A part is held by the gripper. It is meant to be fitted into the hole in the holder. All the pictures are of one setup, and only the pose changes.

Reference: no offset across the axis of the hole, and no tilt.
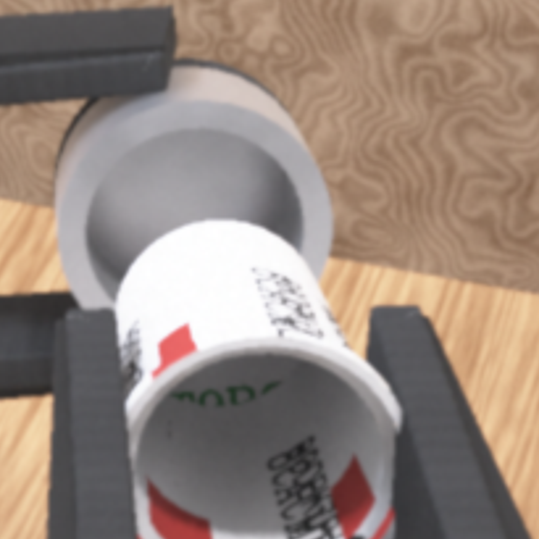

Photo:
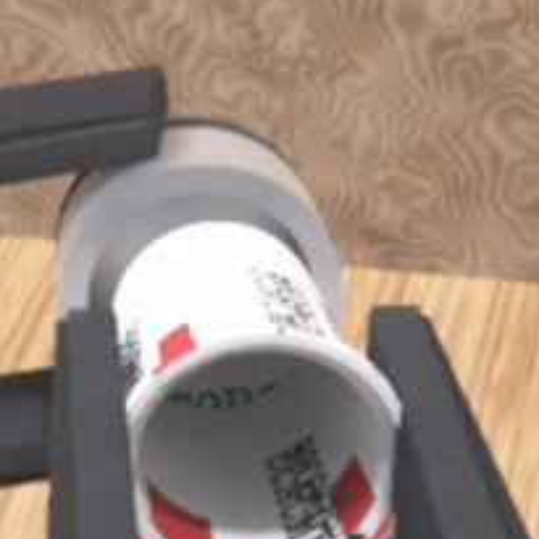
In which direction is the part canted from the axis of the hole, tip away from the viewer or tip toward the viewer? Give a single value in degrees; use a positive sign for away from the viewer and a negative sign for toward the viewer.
0

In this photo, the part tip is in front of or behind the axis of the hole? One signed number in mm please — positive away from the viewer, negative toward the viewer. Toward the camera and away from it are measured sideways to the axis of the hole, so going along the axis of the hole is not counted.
-5

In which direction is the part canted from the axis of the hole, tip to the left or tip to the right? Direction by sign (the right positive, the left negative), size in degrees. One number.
-1
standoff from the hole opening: 19 mm

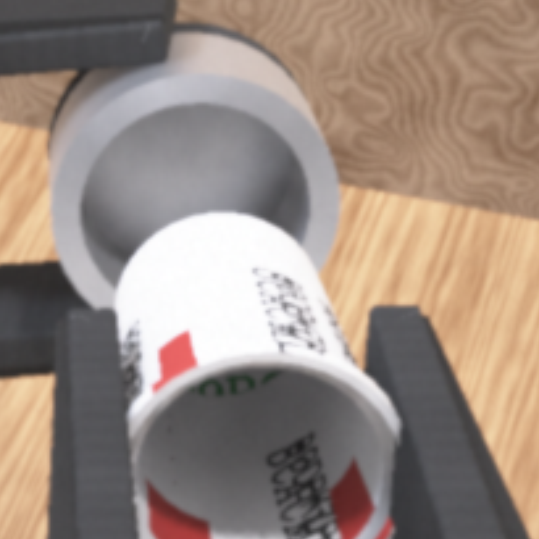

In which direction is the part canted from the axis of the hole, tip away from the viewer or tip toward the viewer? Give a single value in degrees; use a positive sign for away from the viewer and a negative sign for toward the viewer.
0

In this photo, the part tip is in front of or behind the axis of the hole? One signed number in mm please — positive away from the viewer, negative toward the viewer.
4

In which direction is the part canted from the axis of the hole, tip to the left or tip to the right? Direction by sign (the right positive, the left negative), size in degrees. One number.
0
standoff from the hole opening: 19 mm

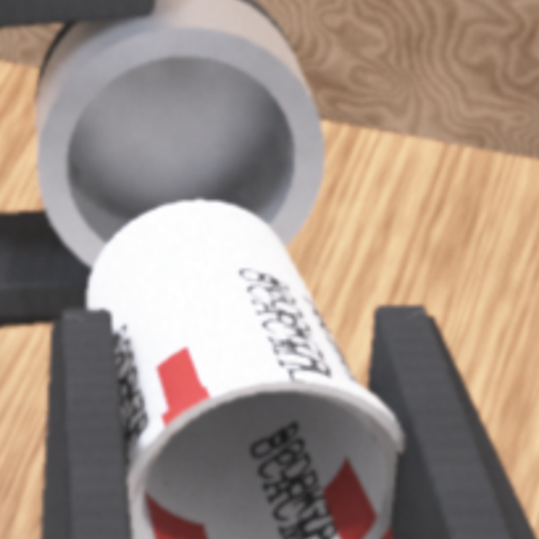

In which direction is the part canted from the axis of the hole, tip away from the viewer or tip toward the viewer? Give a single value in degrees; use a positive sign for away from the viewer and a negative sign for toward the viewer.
-5

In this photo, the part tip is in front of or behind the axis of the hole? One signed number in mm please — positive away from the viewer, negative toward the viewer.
6

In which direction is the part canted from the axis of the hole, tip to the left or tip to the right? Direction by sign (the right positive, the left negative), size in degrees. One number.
-5
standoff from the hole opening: 24 mm

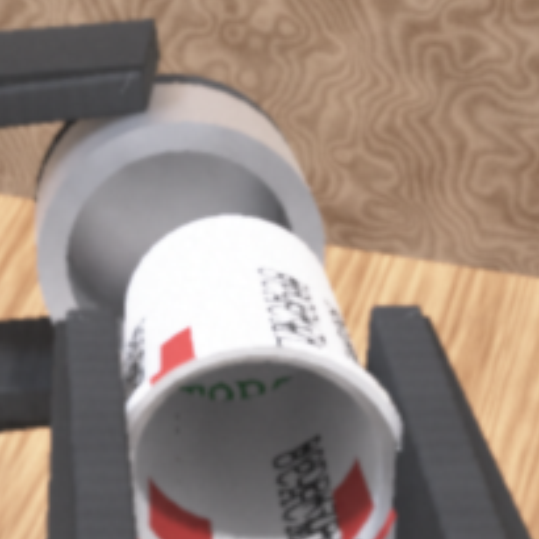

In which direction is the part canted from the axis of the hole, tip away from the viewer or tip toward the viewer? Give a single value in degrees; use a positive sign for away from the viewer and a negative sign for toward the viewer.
-1

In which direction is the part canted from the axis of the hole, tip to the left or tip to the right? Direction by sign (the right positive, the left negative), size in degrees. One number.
2
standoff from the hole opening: 18 mm

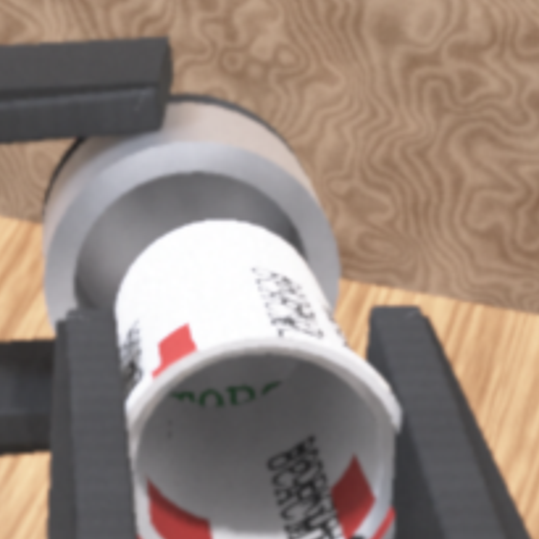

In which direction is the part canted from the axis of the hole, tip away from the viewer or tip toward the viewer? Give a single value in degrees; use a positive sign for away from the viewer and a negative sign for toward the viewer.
0

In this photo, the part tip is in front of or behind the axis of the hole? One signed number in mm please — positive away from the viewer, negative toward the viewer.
1

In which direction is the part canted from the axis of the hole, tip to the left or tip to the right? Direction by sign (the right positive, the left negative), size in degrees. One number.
0
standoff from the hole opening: 11 mm
